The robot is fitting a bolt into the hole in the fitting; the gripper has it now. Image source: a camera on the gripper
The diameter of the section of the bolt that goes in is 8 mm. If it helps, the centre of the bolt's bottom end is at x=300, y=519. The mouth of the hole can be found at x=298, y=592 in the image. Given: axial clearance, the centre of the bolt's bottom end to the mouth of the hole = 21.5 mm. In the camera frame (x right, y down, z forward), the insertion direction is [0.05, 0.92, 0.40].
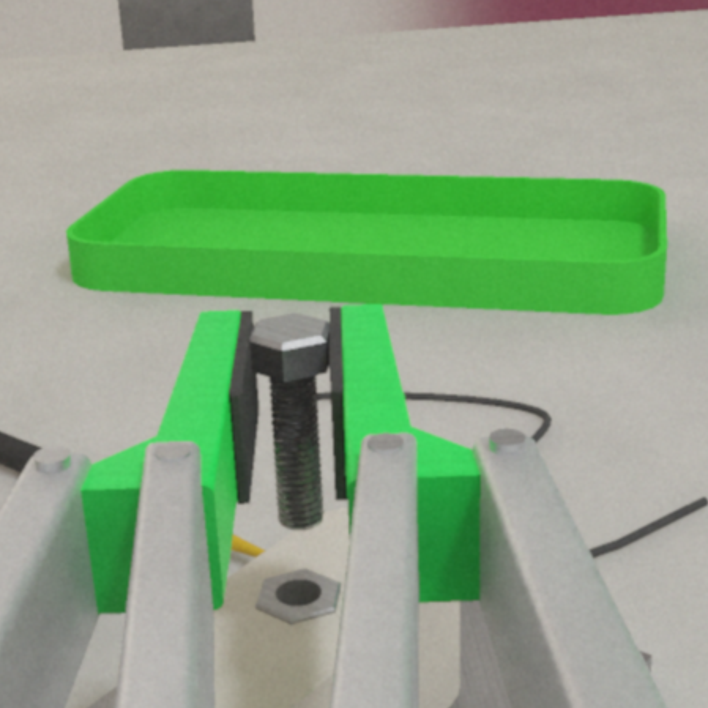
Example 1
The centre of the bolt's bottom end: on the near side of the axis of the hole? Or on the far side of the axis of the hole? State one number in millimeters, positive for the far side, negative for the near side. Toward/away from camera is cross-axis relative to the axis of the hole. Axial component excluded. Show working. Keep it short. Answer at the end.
Lower end at x=300, y=519, hole at x=298, y=592
Gap along the axis ≈ 21.5 mm
Pushed straight in, it lands at x=307, y=624
Its miss has a component of 32.4 px to the near side
Scale that way ≈ 3.27 px/mm
Offset = 32.4 / 3.27 = 9.9 mm
So: -9.9
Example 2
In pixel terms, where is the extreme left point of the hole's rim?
x=275, y=594
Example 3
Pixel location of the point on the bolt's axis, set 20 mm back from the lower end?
x=294, y=414
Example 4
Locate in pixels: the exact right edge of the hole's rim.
x=321, y=590
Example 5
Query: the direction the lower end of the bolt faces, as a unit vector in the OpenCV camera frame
[0.05, 0.92, 0.40]
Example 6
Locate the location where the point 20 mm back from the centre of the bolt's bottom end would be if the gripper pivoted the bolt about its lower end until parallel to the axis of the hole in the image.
x=294, y=414
